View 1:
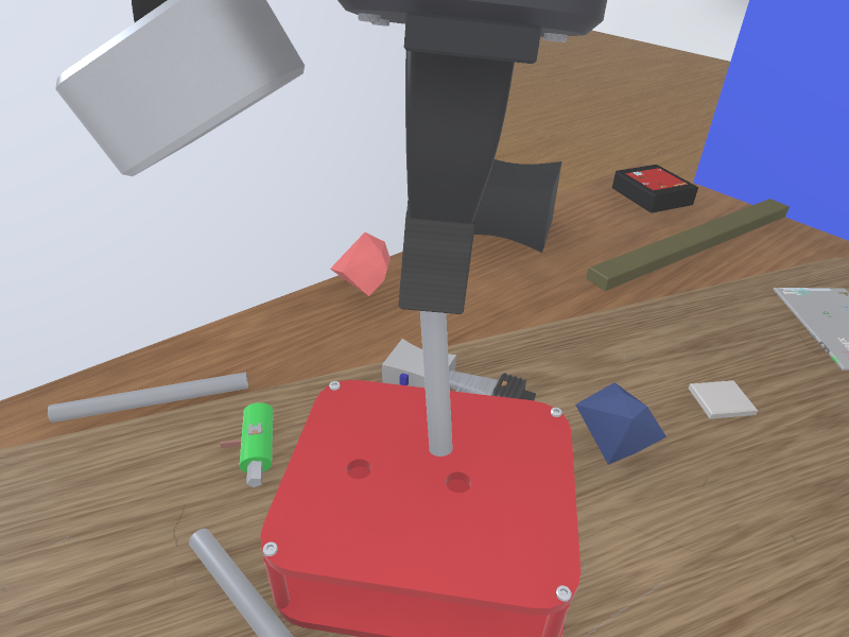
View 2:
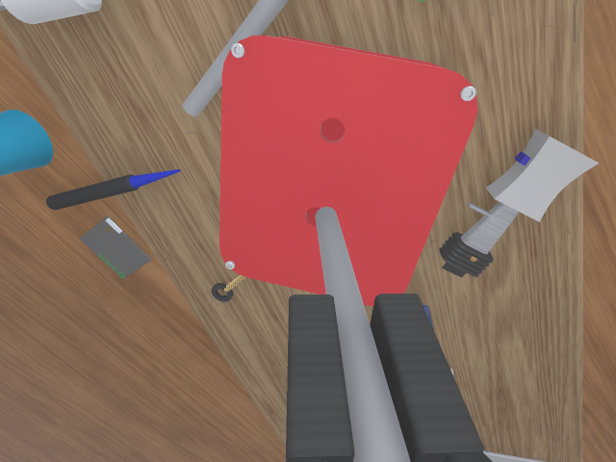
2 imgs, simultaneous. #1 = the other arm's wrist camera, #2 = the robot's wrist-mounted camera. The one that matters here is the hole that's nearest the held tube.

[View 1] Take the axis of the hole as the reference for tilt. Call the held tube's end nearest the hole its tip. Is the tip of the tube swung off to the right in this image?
Yes.
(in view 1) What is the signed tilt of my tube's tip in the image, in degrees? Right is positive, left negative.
6°
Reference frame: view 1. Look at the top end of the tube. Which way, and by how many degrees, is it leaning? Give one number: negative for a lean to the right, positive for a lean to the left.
+6°
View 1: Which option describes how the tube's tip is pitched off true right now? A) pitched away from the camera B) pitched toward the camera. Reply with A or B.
B
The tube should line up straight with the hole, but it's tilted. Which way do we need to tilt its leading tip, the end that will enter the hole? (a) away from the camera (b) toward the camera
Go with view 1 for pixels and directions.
a
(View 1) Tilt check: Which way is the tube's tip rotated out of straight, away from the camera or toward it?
The tip is rotated 11° toward the camera.
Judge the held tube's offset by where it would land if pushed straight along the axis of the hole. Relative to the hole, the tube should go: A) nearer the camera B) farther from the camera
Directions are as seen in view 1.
A
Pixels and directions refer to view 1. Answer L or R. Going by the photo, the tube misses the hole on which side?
L
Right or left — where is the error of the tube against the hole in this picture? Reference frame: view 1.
Left
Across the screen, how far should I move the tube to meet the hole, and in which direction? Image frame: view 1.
7 mm to the right
